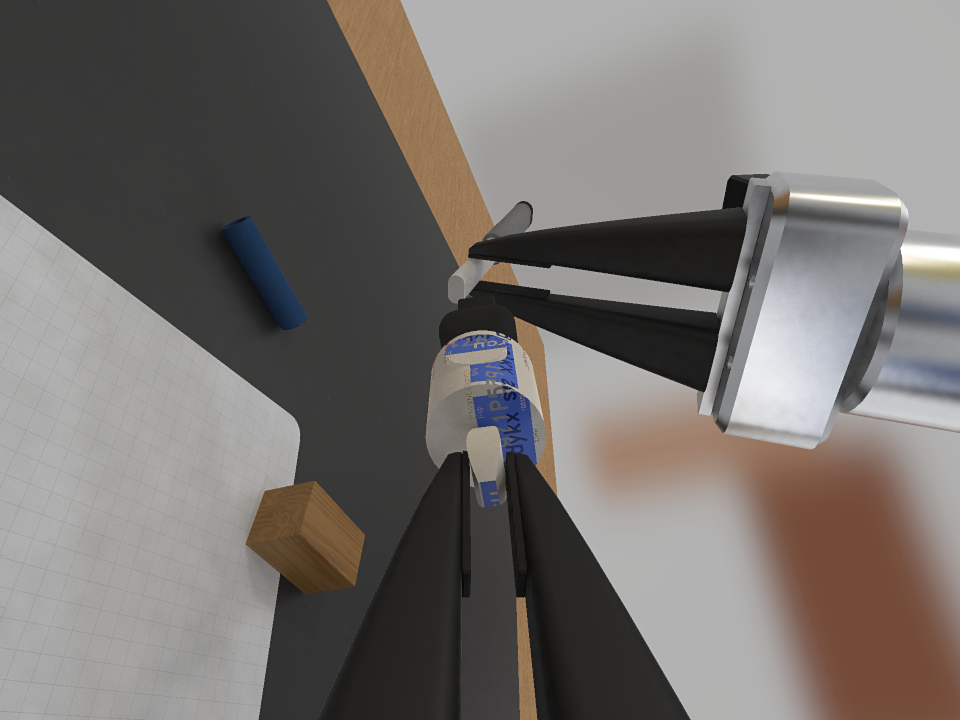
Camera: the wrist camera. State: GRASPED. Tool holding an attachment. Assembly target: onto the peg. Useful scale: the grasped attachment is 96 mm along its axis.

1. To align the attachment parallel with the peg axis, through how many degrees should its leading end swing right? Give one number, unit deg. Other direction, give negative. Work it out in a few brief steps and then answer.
Leading end at (479, 319)
50 mm back along its center line: (483, 389)
If it were straight, that would be at (435, 381)
The difference has a component of 45.7 px right
At about 3.18 px/mm, that's 45.7 / 3.18 = 14.4 mm
Its tail end leans asin(14.4 / 50) = 17° that way, so its leading end points left
=> 17
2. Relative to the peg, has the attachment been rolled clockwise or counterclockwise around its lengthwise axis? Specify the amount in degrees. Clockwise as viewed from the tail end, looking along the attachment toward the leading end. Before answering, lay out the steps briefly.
Across its leading end, its midline runs from (461, 322) to (497, 317)
Matched to the peg, that would run from (461, 319) to (497, 320)
So it's rolled about 10° counterclockwise
=> Counterclockwise, 10°
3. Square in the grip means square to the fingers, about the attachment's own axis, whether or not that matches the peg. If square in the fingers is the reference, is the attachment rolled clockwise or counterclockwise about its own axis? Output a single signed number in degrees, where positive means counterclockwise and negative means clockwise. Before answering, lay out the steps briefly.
Across its leading end, its midline runs from (461, 322) to (497, 317)
Square in the fingers, that would run from (461, 319) to (497, 320)
So it's rolled about 10° counterclockwise
=> 10
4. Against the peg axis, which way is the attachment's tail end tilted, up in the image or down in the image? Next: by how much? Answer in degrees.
Down, 2°
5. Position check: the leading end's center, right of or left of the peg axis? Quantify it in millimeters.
Right, 17.0 mm
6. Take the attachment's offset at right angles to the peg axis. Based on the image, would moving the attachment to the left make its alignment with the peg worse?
No
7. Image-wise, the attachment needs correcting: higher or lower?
Higher
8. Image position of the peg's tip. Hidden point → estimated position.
(456, 289)
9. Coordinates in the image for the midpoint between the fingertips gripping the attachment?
(487, 462)
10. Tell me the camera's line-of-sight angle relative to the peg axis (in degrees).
27°
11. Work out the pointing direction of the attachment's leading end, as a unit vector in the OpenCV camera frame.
[-0.02, -0.49, 0.87]
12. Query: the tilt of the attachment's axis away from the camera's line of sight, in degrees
25°
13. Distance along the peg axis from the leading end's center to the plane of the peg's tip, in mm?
24.8 mm
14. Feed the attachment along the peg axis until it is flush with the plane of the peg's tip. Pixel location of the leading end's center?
(495, 297)
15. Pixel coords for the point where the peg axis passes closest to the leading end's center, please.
(436, 311)
